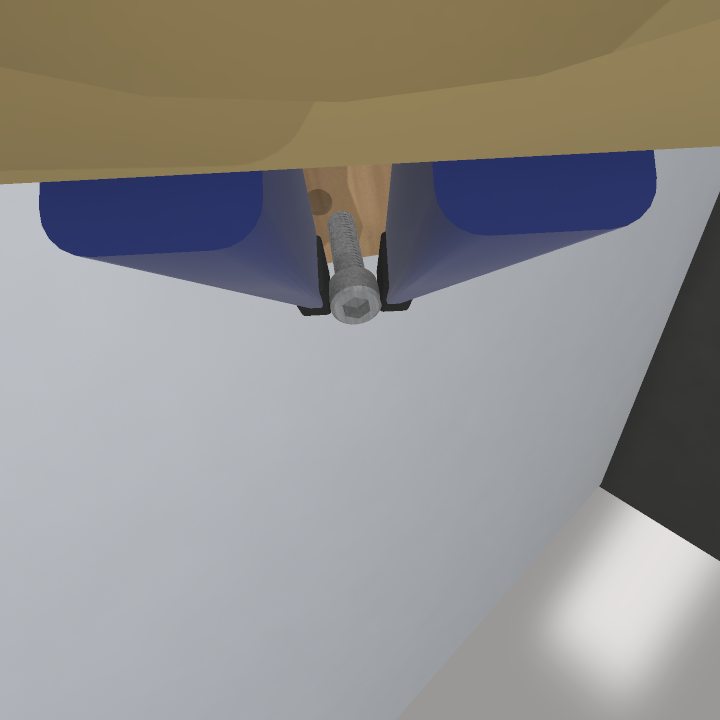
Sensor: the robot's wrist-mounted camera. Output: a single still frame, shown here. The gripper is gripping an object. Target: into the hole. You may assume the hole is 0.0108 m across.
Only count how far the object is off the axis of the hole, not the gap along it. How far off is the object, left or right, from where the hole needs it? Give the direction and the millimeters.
8 mm right
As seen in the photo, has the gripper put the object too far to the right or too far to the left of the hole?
It has put it too far to the right.
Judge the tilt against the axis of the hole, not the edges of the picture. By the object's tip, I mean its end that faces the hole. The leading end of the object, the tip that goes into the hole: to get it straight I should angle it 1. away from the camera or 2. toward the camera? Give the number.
1
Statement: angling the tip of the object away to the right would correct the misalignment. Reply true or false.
true
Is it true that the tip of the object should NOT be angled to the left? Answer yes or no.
yes
